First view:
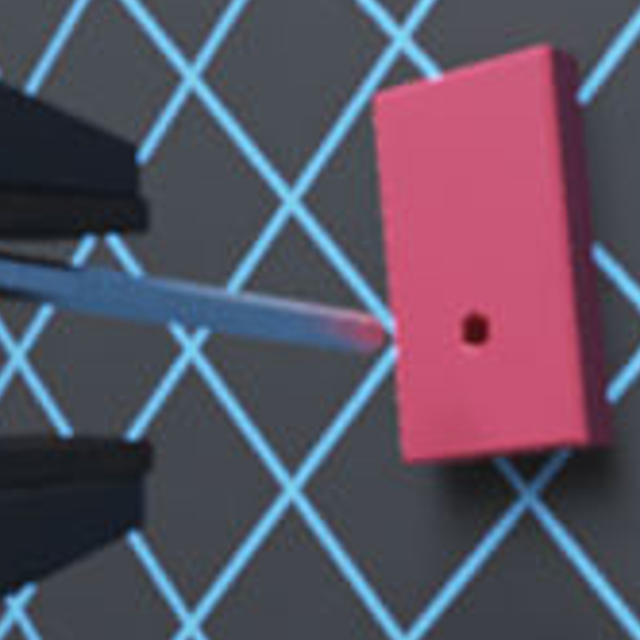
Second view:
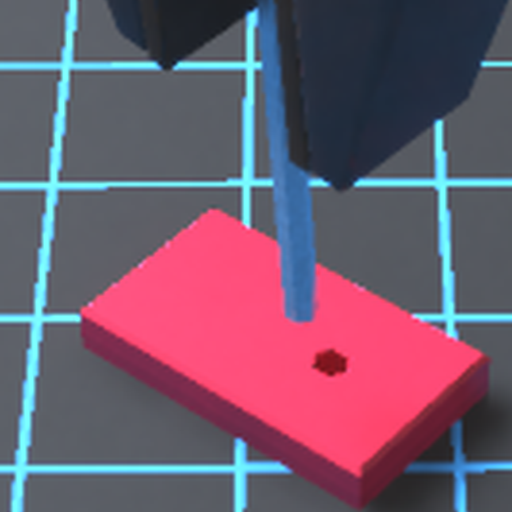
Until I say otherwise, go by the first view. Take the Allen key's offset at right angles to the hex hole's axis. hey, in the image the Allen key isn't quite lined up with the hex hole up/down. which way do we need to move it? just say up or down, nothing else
up
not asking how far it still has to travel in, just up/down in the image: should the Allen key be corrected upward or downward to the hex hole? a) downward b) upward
b
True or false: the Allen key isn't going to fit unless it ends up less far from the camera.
True
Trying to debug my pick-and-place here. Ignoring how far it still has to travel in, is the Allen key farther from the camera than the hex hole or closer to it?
Farther
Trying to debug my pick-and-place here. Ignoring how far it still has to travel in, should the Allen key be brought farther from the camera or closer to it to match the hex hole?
Closer
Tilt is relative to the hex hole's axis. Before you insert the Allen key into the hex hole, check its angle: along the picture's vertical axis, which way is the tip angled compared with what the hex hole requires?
Down
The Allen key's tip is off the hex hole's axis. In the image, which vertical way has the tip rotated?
Down
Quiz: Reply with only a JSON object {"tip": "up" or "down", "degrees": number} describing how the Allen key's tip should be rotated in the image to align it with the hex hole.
{"tip": "up", "degrees": 3.9}
